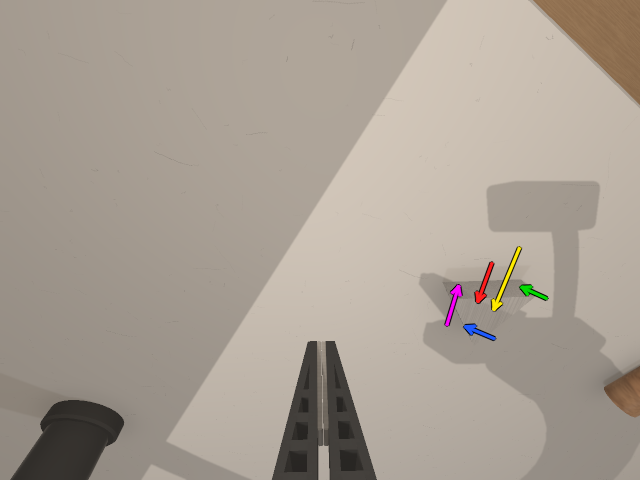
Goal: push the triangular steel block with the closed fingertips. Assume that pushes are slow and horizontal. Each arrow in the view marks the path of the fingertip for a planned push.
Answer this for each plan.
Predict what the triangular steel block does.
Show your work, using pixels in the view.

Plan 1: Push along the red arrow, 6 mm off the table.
Center of mass: (480, 306)
Path: (491, 263) to (478, 301)
Looking along the push, its line passes 1 mm right of the center of mass.
That leaves almost no lever to turn it.
Answer: It slides along with almost no turn.
